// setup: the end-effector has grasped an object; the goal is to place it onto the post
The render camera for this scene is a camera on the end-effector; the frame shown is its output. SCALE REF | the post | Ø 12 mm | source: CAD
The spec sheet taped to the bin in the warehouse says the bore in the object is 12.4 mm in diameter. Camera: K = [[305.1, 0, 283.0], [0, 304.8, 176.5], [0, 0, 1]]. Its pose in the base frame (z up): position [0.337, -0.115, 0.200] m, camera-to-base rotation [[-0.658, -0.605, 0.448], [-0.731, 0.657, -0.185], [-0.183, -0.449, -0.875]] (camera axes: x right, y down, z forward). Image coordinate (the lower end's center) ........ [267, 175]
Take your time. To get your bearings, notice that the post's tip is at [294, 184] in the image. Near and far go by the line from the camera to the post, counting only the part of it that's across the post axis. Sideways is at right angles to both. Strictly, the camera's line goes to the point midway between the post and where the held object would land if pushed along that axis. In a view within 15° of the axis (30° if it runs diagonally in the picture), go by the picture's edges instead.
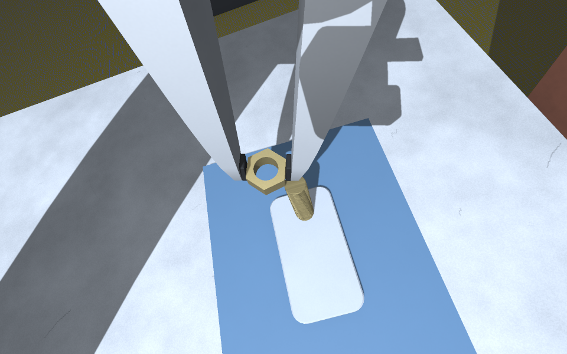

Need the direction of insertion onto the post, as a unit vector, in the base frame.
[0.00, 0.00, -1.00]
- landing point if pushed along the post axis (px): [268, 177]
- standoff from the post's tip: 2.3 mm
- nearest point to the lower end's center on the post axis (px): [294, 182]
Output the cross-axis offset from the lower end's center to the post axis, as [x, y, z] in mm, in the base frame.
[-13.4, -6.9, 0.0]
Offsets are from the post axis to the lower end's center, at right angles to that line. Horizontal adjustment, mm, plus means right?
11.2 mm
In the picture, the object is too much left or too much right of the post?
Too much left
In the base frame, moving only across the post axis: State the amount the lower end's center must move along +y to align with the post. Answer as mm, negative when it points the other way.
-6.9
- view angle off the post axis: 27.0°
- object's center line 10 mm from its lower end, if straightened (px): [263, 166]
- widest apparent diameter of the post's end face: 22 px
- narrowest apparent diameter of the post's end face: 20 px
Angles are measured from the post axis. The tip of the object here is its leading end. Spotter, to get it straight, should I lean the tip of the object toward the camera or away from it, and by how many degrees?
Toward the camera, 11.3°
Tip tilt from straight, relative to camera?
11.3° away from the camera.
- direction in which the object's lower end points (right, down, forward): [0.04, 0.31, 0.95]
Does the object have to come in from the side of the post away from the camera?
Yes
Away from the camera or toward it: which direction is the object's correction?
Toward the camera.
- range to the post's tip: 15.9 cm
